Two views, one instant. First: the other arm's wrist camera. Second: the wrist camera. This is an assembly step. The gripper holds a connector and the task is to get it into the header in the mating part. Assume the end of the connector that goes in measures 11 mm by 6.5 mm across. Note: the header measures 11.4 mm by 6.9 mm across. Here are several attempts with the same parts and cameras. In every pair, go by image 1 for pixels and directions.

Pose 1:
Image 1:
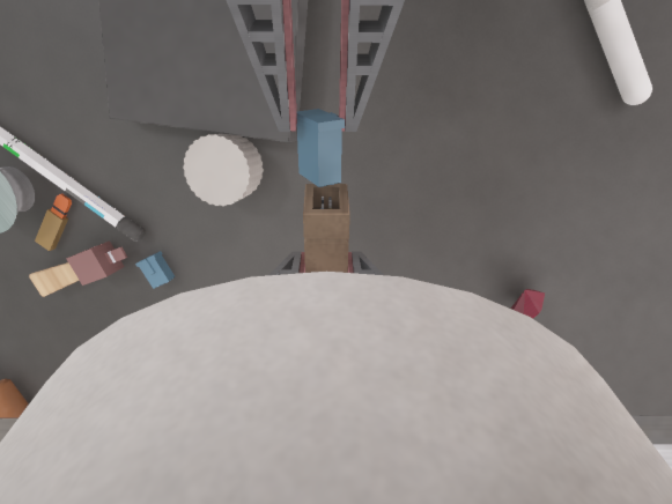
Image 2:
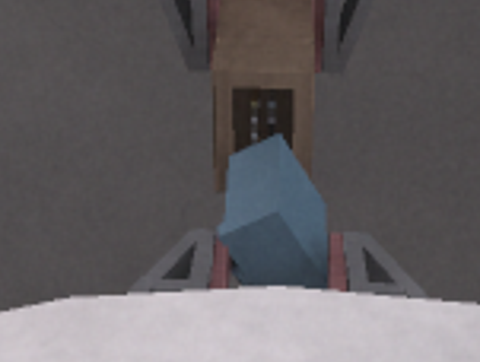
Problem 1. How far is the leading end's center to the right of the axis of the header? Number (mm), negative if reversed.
-1.8
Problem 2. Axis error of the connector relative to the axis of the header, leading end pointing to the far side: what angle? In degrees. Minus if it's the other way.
-5
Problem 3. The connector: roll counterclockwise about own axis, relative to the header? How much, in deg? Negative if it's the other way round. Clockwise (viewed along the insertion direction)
30

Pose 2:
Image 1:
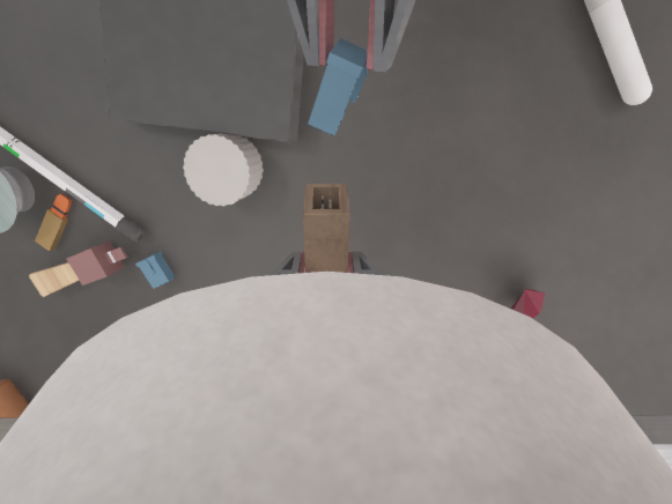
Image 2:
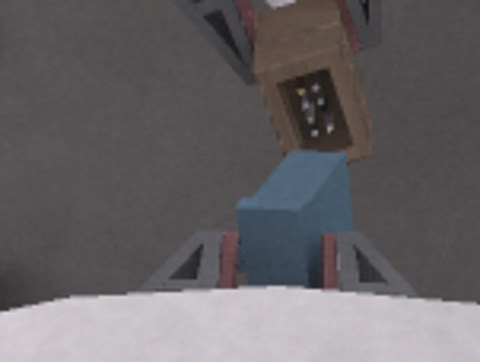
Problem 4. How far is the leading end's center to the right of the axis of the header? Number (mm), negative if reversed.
-0.1
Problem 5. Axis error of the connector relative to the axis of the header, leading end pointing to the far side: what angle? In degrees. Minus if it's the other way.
6
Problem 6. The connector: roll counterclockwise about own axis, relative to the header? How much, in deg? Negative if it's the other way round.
-11

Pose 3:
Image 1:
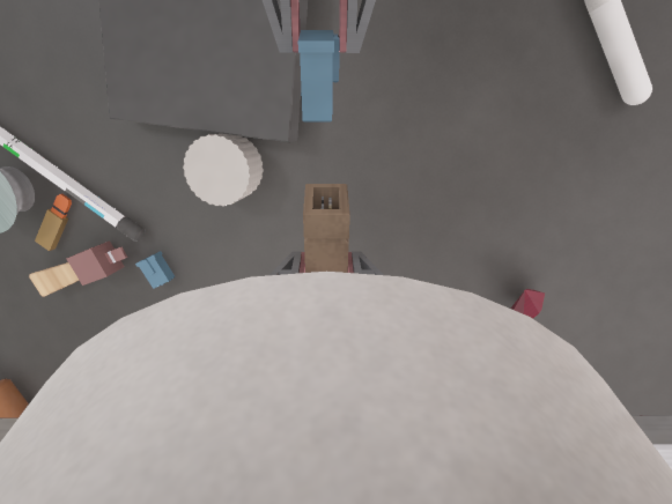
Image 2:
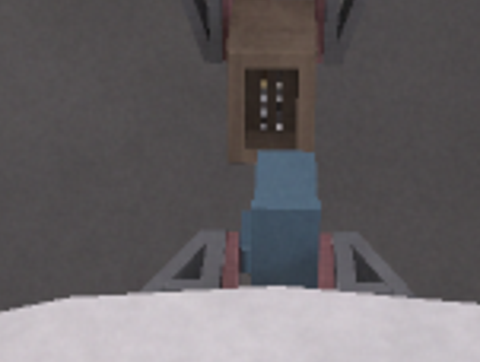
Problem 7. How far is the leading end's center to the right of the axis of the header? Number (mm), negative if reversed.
-1.9
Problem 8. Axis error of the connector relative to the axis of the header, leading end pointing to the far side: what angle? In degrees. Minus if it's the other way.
0
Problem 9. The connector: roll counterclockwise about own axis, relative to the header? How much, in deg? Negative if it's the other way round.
0
